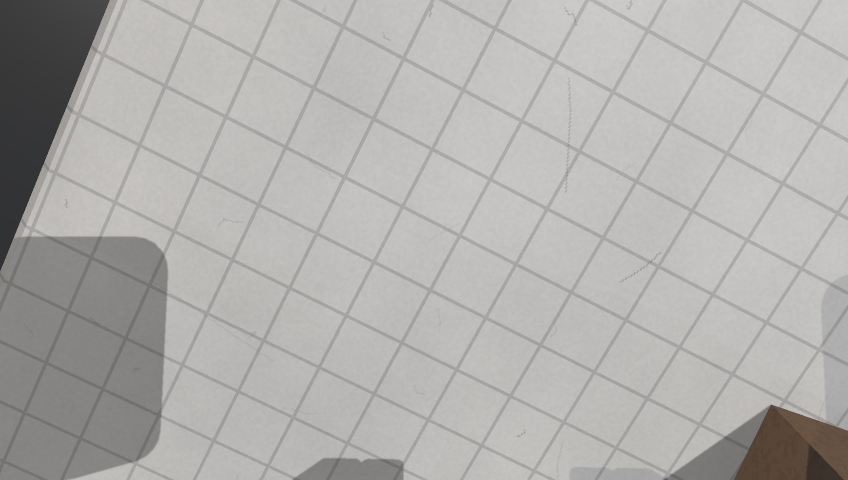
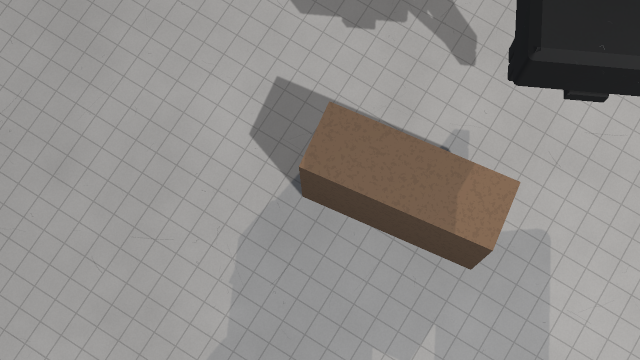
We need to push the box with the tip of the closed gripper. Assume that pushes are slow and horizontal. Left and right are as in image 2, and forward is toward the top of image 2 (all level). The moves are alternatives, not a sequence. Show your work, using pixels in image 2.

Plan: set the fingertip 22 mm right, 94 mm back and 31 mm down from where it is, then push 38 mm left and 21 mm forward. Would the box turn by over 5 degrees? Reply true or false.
Center of mass: [403, 189]
Path: [561, 284] to [475, 239]
The line of the push goes through the center of mass.
That leaves almost no lever to turn it.
Answer: false

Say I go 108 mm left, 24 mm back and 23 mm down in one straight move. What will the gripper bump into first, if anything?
Path of the gripper's tip: [516, 64] to [275, 132]
Height above the table: 40 mm to 17 mm
After 75 mm, a finger hits the box at [349, 109].
Answer: The box

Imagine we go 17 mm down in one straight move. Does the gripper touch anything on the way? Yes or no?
Path of the gripper's tip: [516, 64] to [509, 78]
Height above the table: 40 mm to 22 mm
Nothing is in the way.
Answer: No
